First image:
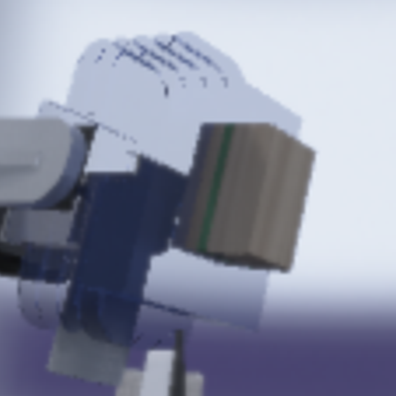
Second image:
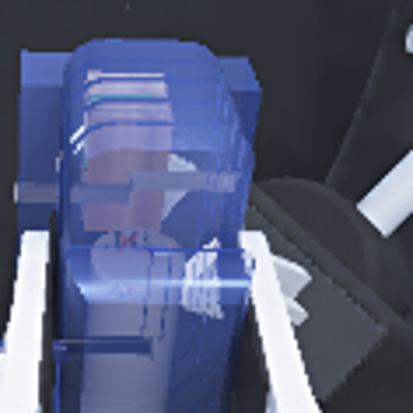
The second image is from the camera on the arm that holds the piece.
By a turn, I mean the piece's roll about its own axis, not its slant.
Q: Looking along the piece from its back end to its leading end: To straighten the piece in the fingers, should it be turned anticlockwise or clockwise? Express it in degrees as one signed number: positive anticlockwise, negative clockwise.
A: +3
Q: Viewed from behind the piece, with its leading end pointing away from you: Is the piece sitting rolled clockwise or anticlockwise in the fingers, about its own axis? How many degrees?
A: Clockwise, 3°
